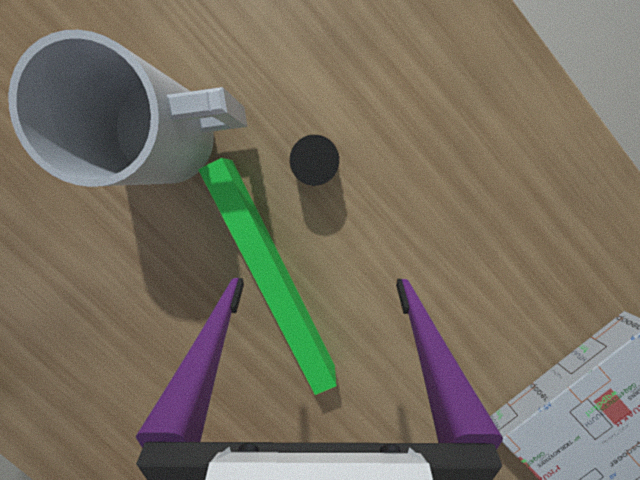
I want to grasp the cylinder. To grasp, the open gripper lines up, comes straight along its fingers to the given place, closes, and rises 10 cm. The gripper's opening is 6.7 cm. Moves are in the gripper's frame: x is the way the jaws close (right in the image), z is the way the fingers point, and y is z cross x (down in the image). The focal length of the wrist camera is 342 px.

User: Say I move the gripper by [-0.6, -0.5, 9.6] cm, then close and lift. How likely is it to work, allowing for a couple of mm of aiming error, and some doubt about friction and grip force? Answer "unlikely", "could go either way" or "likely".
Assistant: could go either way

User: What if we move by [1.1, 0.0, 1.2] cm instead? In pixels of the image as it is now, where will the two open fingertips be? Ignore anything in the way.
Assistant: [271, 264] and [415, 265]

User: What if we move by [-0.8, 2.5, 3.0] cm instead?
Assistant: [244, 277] and [365, 278]

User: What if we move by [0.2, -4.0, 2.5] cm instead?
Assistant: [248, 172] and [404, 173]

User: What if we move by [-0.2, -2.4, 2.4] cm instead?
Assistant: [242, 206] and [390, 206]

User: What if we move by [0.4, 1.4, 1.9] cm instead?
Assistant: [262, 275] and [394, 276]

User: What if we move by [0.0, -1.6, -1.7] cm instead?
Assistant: [230, 279] and [410, 280]

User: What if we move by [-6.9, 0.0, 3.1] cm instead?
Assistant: [121, 239] and [251, 240]

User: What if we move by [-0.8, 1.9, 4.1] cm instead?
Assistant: [248, 256] and [365, 257]
